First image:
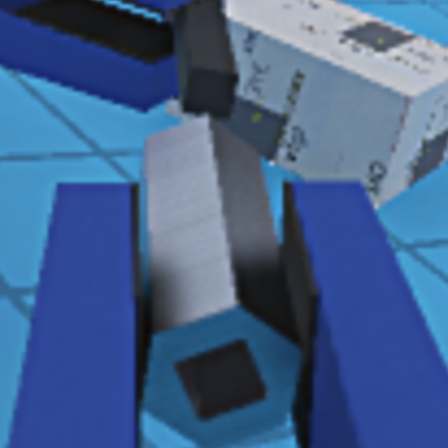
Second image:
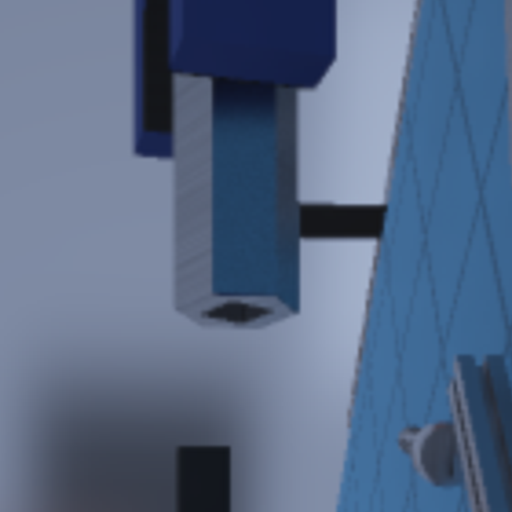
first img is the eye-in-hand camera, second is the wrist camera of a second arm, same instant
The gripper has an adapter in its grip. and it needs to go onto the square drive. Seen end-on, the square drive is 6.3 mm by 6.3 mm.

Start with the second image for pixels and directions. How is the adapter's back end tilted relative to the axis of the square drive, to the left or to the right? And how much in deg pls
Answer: 0.0 deg
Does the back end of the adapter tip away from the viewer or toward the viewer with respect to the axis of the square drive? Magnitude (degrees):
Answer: 0.0 deg
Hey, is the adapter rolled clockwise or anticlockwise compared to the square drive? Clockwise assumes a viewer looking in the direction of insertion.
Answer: Anticlockwise
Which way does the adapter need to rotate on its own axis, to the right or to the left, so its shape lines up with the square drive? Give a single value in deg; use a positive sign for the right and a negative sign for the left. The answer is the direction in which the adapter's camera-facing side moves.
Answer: -32.3
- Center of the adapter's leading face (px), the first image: (196, 173)
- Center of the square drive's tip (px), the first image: (210, 93)
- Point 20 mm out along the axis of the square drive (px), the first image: (220, 155)
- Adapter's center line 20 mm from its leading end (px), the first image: (206, 251)
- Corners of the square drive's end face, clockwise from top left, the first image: (190, 65), (240, 74), (229, 121), (180, 112)
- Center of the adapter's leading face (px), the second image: (237, 312)
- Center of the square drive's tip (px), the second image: (202, 450)
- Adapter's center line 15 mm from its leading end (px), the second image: (237, 191)
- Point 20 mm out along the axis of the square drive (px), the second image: (202, 288)
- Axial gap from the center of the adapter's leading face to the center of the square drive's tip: 1.65 cm
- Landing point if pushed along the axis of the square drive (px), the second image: (237, 448)
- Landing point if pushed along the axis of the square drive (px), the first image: (190, 121)
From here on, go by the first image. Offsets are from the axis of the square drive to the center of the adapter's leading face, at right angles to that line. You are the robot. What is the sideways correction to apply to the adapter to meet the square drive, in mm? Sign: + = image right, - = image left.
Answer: +3.0 mm
